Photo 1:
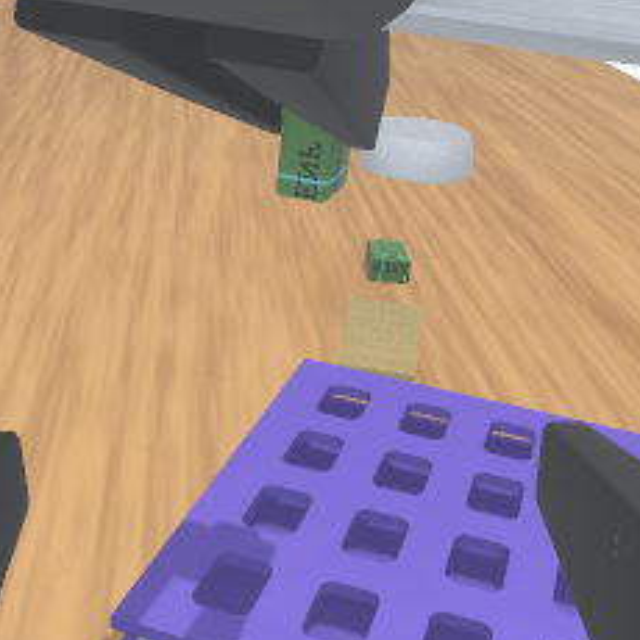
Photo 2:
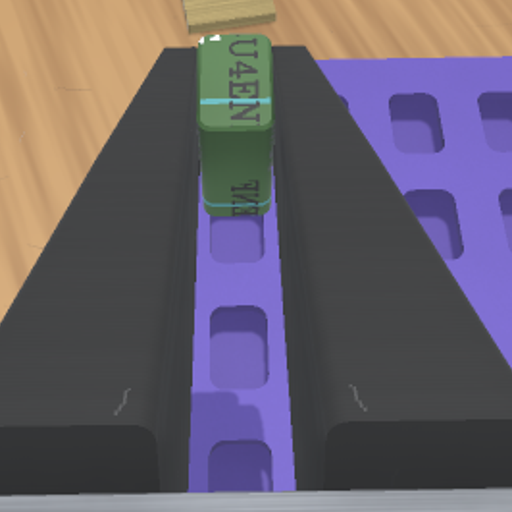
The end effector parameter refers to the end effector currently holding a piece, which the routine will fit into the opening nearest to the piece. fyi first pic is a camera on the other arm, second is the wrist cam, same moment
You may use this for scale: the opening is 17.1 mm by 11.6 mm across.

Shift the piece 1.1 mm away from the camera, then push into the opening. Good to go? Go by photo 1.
Yes. It's already straight, so go ahead.
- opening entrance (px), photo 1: (278, 509)
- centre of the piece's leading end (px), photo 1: (311, 188)
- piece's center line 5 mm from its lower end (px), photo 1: (315, 158)
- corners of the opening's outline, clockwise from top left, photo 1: (265, 482), (316, 495), (292, 538), (237, 524)
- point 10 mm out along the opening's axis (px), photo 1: (282, 469)
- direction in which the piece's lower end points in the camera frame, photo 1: [-0.09, 0.83, 0.55]
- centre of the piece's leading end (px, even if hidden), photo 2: (236, 170)
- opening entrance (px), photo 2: (238, 346)
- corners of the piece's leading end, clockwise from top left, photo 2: (206, 130), (264, 129), (268, 214), (206, 215)
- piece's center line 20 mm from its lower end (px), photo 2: (235, 81)
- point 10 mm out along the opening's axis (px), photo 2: (238, 326)
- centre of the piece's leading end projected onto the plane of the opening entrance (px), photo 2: (239, 351)
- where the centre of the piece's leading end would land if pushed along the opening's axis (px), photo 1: (277, 512)
